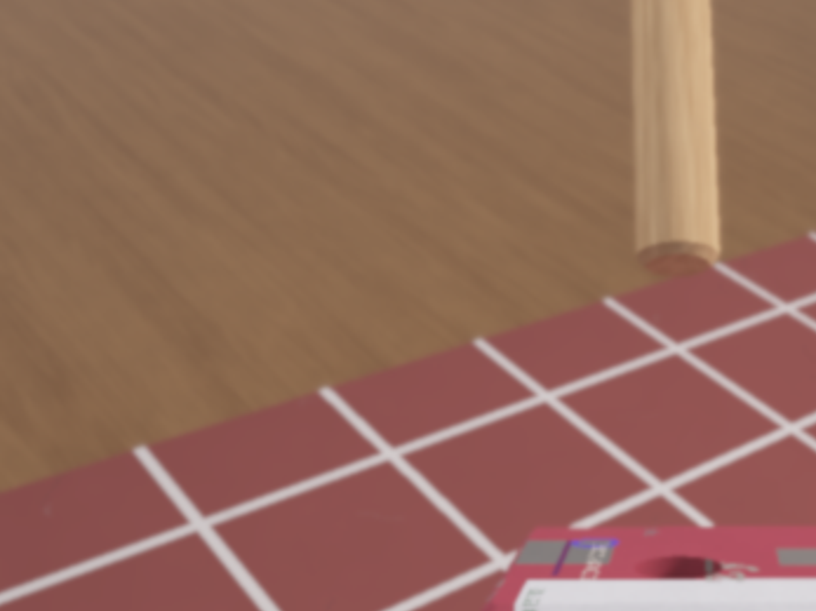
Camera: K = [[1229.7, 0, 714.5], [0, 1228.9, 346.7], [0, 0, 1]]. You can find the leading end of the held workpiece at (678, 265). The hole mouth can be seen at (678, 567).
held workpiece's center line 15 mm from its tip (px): (674, 129)
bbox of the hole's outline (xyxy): [633, 556, 723, 579]
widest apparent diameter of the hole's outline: 89 px
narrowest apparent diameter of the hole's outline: 24 px
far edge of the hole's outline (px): (678, 556)
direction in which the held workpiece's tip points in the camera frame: [0.04, 0.96, -0.29]
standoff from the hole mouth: 31 mm
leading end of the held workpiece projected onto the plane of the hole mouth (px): (679, 567)
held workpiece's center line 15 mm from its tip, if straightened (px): (677, 113)

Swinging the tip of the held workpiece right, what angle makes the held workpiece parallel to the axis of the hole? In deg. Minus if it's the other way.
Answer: -1

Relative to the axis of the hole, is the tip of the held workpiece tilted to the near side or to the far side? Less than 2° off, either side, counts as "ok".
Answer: near side
